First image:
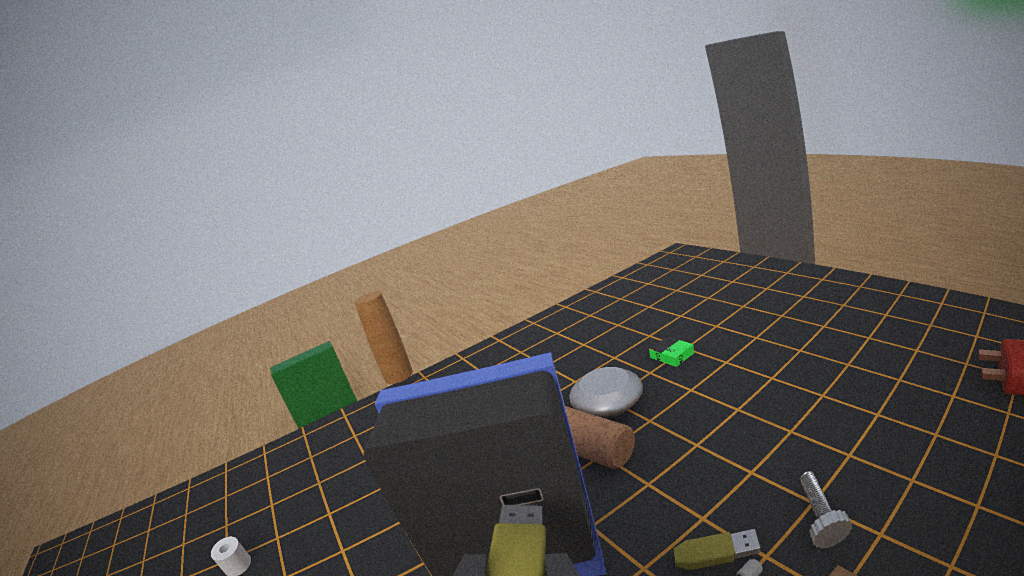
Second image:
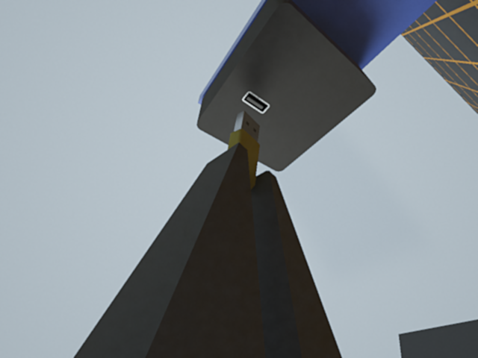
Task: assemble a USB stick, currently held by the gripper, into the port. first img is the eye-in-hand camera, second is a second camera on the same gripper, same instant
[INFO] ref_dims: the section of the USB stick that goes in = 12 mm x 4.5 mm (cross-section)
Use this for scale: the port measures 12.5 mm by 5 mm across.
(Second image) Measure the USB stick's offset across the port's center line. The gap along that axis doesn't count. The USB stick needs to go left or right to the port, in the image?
Right
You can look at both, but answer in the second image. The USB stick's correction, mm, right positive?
4 mm
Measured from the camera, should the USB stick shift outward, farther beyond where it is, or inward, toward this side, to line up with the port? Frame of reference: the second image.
Inward
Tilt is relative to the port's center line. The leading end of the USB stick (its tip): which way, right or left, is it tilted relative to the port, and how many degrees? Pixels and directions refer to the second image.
Right, 9°
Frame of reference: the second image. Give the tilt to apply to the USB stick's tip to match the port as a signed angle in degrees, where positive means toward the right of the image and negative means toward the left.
-9°
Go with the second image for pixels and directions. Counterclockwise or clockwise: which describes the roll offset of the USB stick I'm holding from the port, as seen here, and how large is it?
Clockwise, 14°.
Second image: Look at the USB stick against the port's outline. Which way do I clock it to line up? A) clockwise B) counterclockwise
B
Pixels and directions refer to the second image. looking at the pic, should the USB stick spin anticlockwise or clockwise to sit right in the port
anticlockwise
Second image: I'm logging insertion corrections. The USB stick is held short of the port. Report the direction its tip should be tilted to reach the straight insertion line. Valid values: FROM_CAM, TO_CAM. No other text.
FROM_CAM
